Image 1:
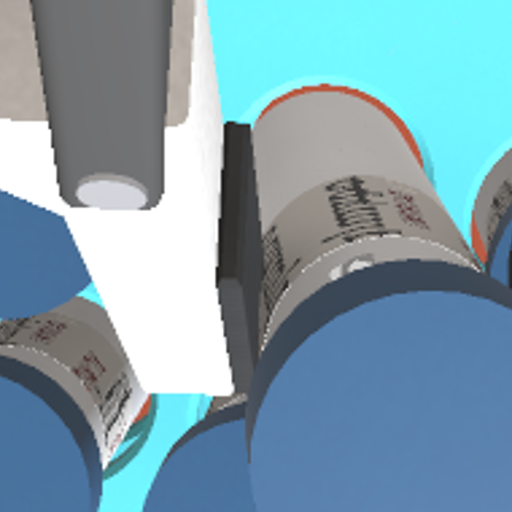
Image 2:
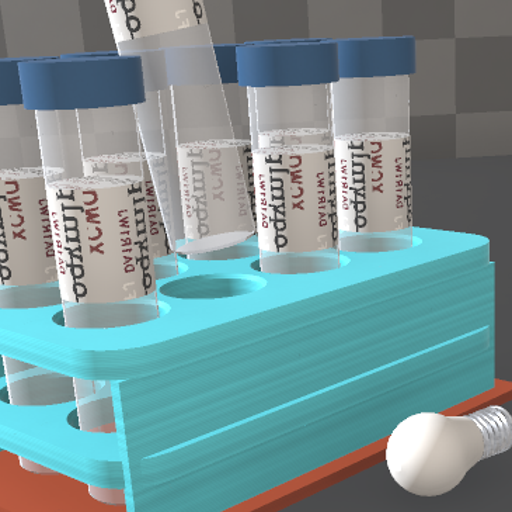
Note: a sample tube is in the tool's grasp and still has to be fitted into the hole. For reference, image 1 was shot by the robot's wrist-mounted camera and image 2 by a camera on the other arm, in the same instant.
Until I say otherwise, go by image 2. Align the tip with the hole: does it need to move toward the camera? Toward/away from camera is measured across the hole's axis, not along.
no
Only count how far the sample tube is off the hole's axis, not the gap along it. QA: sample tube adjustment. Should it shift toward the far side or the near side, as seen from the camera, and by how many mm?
Far side, 1.1 mm
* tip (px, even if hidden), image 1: (324, 182)
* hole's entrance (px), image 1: (326, 187)
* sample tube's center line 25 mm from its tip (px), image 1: (341, 230)
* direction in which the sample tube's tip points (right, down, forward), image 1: [-0.13, -0.42, 0.90]
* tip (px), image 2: (214, 242)
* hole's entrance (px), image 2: (213, 285)
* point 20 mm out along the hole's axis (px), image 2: (205, 204)
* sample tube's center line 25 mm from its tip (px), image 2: (188, 139)
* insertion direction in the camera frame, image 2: [0.04, 0.93, 0.36]
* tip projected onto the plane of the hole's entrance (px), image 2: (218, 286)
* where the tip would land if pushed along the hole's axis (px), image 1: (327, 174)
